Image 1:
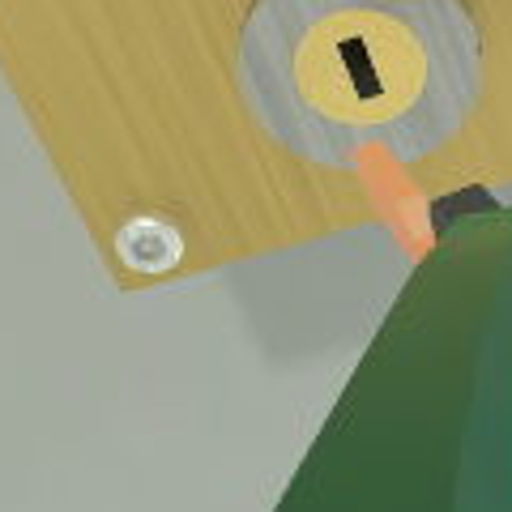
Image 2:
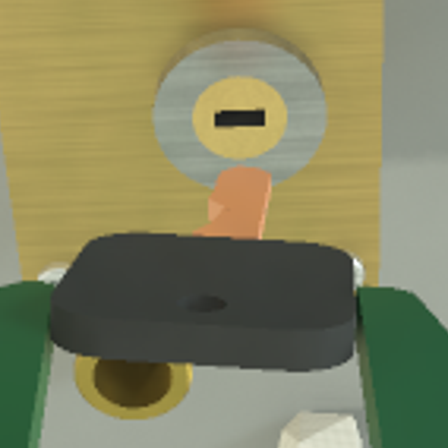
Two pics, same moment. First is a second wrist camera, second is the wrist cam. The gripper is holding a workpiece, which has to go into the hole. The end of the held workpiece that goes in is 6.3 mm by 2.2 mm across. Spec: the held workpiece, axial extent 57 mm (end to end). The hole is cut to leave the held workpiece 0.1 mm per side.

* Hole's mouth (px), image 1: (360, 68)
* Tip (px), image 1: (366, 157)
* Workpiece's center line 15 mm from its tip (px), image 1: (414, 223)
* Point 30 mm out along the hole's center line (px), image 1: (348, 255)
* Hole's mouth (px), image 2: (239, 118)
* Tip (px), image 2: (245, 175)
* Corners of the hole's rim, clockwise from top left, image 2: (214, 111), (264, 109), (265, 125), (215, 127)
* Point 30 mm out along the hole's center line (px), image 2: (247, 252)
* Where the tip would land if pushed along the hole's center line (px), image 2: (241, 112)
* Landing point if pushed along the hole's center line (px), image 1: (370, 68)

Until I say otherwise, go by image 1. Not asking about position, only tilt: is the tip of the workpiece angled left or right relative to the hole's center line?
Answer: Left

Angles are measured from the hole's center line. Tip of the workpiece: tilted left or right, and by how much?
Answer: Left by 15°

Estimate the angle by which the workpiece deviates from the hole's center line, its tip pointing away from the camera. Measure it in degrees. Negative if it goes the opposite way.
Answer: 12

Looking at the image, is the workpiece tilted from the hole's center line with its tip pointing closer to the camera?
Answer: No

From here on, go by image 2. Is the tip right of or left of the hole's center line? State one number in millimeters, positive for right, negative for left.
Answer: 0

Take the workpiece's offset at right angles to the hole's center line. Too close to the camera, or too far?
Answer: Too close.

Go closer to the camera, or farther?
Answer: Farther.
